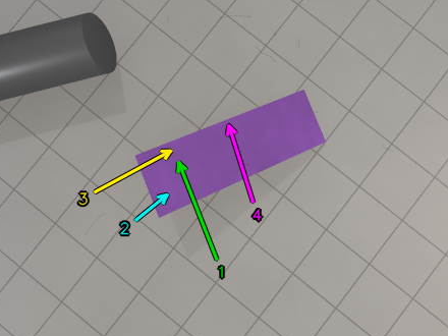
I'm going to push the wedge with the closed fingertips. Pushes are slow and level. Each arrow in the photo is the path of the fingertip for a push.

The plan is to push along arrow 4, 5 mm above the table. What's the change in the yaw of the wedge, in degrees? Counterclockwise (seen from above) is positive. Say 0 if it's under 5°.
42
